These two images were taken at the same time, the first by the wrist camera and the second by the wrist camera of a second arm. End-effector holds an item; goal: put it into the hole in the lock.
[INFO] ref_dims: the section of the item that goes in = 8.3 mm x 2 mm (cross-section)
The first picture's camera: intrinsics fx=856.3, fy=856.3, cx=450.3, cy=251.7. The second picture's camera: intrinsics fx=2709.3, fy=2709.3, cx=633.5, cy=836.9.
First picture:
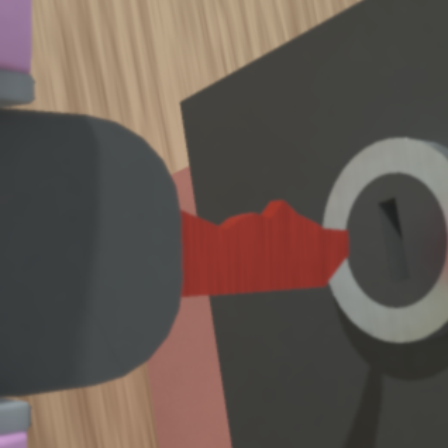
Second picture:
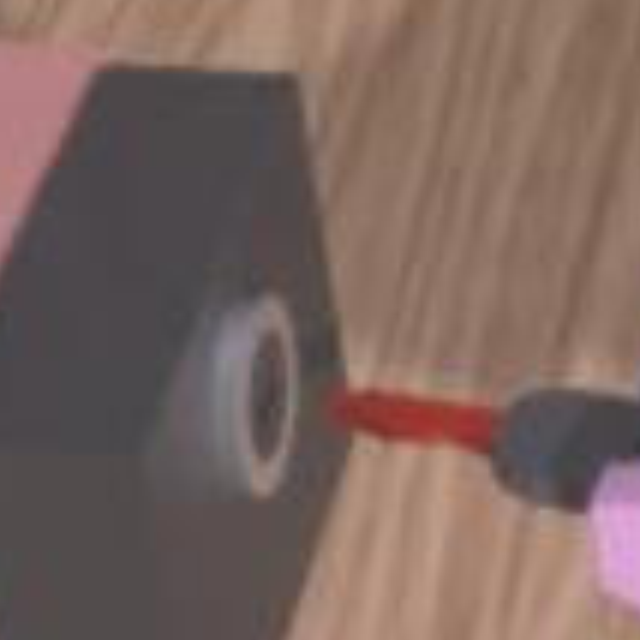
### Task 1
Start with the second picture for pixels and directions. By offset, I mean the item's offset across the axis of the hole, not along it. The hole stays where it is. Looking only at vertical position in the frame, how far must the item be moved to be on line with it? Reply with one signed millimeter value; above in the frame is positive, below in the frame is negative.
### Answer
+0.8 mm
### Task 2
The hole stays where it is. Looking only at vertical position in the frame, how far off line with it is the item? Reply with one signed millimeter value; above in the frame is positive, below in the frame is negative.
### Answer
-0.8 mm
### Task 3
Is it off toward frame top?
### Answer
No
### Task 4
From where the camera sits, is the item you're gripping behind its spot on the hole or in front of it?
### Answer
Behind
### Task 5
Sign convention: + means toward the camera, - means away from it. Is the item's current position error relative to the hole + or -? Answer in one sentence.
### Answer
The error is -.
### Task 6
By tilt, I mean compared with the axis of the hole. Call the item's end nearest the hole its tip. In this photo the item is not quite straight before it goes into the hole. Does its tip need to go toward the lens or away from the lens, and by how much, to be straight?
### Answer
Away from the lens, 4.3°
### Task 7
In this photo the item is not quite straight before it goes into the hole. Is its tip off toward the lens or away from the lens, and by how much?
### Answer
Toward the lens, 4.3°
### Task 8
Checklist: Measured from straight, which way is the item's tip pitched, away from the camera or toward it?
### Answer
The tip is pitched 4.3° toward the camera.
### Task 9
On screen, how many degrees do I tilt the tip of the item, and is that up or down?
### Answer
5.0°, down
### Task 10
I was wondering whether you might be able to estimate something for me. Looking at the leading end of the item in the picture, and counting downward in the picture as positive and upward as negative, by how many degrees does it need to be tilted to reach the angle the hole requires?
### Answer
+5.0°
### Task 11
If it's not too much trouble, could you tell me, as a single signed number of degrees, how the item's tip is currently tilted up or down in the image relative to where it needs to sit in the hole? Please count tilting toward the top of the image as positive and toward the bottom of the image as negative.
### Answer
+5.0°
